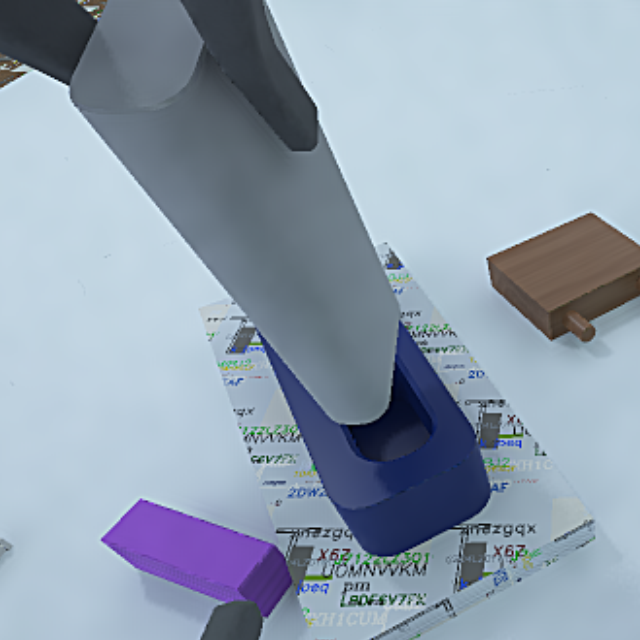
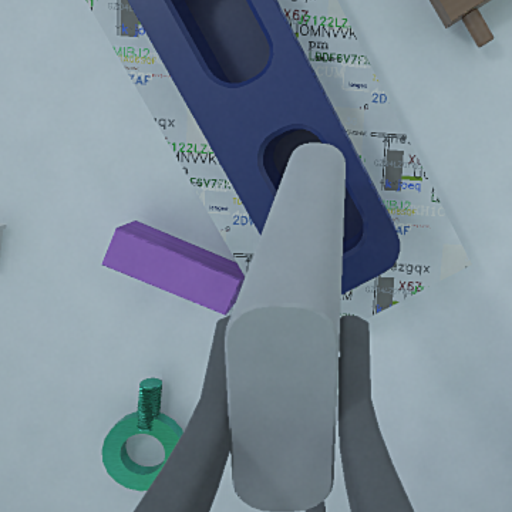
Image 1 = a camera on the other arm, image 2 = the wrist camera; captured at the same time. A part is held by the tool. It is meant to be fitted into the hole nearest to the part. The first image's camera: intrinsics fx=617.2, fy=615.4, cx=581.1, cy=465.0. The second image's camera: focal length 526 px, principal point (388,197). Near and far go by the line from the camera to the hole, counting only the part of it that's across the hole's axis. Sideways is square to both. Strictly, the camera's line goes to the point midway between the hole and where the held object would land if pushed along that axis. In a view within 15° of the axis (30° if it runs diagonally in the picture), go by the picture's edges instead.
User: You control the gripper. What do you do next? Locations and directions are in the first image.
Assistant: Tilt the part's rear end 5° to the right and 14° away from the viewer, pivoting on its tip. Turn it 30° anticlockwise, as seen from its rear end. Move the part 3 mm away from the viewer. Then push it straight in.
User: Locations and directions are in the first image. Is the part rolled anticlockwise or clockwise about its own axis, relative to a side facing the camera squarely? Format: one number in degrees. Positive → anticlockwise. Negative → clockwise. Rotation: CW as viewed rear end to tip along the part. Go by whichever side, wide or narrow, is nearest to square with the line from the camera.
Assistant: -31
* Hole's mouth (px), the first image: (376,399)
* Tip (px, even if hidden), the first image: (364,356)
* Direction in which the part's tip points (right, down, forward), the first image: [0.01, 0.40, 0.92]
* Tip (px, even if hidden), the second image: (316,208)
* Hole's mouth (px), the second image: (313,194)
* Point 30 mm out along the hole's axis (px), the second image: (304,205)
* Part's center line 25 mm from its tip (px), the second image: (311,240)
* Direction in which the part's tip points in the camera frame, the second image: [-0.06, -0.36, 0.93]
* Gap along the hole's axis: 20 mm
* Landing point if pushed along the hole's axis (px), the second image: (321,200)
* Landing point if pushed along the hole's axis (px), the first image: (385,403)
